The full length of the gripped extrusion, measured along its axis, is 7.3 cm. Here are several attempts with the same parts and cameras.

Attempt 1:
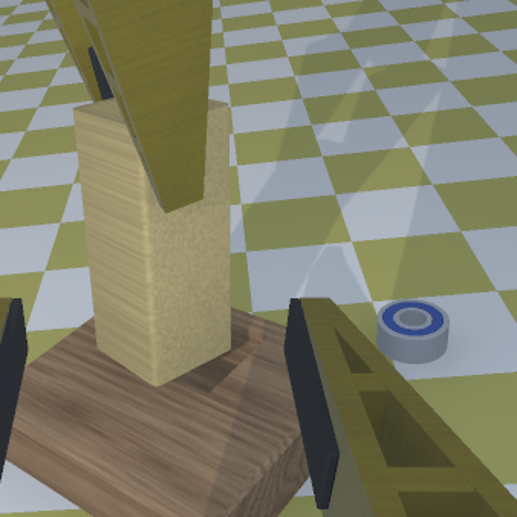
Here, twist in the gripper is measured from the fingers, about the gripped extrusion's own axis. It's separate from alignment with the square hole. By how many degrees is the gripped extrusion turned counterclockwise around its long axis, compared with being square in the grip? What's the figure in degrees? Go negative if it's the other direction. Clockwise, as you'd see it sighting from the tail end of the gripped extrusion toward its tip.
20
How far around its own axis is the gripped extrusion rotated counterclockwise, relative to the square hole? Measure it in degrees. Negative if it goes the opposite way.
-10
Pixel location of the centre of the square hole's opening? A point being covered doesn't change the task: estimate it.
x=198, y=347
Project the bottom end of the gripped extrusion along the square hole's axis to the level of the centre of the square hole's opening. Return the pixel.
x=165, y=360

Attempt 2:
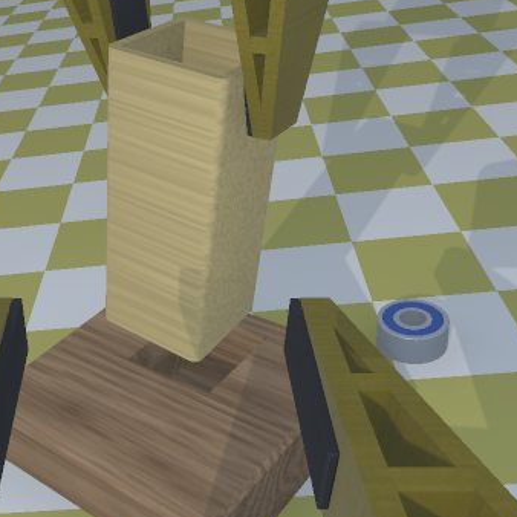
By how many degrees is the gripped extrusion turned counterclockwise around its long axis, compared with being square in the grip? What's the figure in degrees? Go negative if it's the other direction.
6
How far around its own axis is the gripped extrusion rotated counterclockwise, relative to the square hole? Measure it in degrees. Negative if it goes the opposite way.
5
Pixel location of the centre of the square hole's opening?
x=198, y=347
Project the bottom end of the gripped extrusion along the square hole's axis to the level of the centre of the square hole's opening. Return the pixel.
x=191, y=385

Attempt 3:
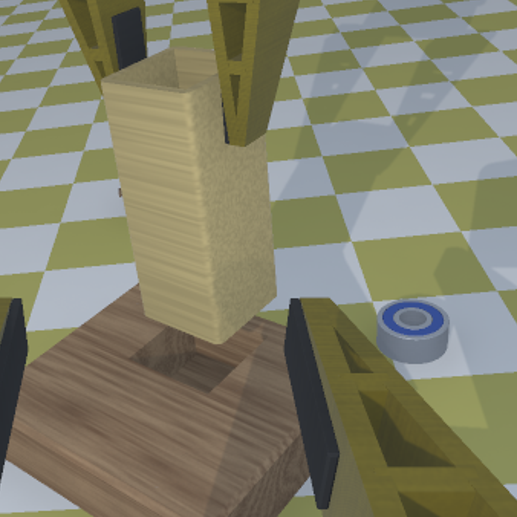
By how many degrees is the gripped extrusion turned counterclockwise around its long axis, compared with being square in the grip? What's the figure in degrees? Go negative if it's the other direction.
-3
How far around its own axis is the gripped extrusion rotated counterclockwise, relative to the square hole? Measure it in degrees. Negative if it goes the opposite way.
-1
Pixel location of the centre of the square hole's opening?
x=198, y=347
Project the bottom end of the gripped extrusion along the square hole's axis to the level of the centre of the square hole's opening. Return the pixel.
x=214, y=338

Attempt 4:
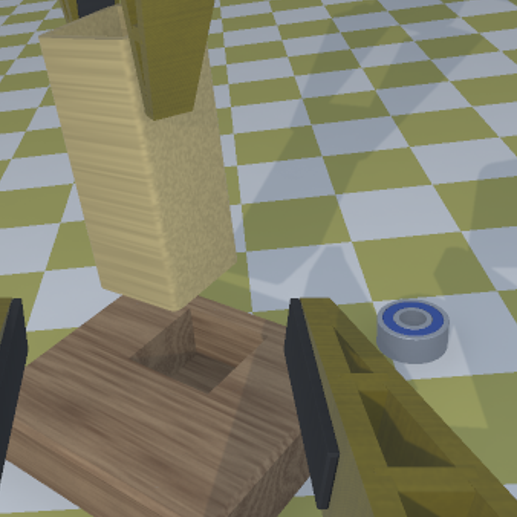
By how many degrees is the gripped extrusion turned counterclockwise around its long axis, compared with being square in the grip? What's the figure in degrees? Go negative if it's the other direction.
26
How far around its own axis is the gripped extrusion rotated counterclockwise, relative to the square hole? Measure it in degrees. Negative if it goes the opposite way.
1
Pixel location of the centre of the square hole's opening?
x=198, y=347
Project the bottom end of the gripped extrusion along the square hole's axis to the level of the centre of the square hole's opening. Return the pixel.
x=180, y=345

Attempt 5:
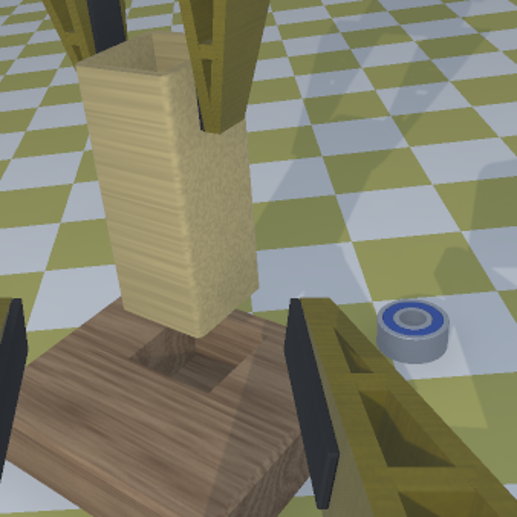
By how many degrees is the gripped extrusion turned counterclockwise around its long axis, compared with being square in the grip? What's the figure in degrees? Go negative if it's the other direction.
0
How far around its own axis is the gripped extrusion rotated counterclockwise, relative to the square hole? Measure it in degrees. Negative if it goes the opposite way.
0
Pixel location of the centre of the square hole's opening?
x=198, y=347
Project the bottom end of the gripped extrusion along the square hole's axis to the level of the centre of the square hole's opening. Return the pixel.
x=198, y=347

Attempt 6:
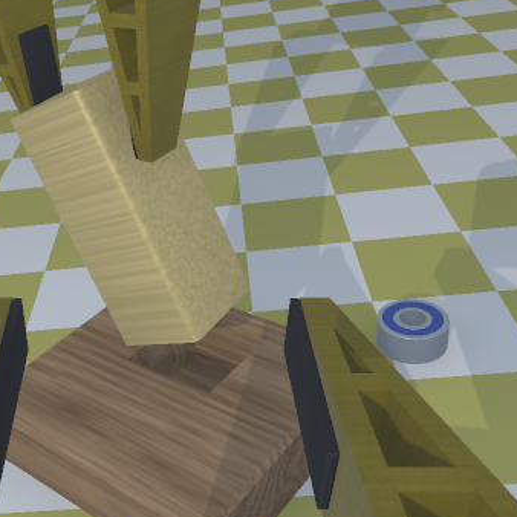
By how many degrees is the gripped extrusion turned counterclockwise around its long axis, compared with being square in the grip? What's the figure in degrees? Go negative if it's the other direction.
5
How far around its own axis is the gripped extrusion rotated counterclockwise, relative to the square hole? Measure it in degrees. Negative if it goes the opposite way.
5
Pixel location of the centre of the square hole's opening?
x=198, y=347
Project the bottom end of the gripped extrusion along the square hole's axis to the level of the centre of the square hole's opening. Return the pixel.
x=193, y=352

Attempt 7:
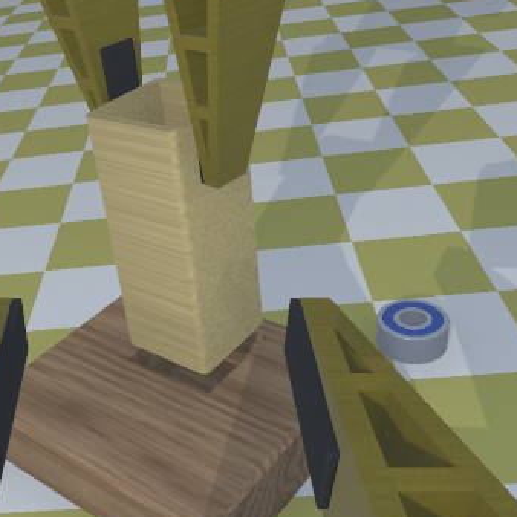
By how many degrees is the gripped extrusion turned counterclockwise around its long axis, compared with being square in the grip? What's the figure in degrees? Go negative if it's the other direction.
8
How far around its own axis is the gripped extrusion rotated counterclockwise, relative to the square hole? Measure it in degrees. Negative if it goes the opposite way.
0
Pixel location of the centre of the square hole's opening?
x=198, y=347
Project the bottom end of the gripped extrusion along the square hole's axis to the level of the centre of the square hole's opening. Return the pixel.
x=199, y=346

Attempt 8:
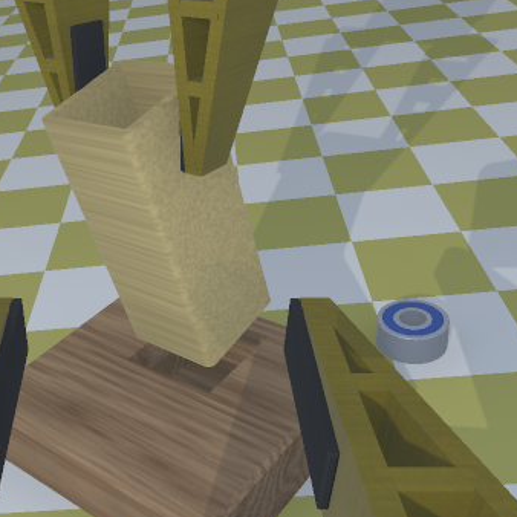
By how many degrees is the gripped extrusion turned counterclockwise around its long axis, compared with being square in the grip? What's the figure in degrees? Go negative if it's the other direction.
-3
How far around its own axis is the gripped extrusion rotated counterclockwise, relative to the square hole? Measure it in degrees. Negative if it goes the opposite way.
-2
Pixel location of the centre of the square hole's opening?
x=198, y=347
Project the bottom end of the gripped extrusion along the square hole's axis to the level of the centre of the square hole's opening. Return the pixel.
x=208, y=359
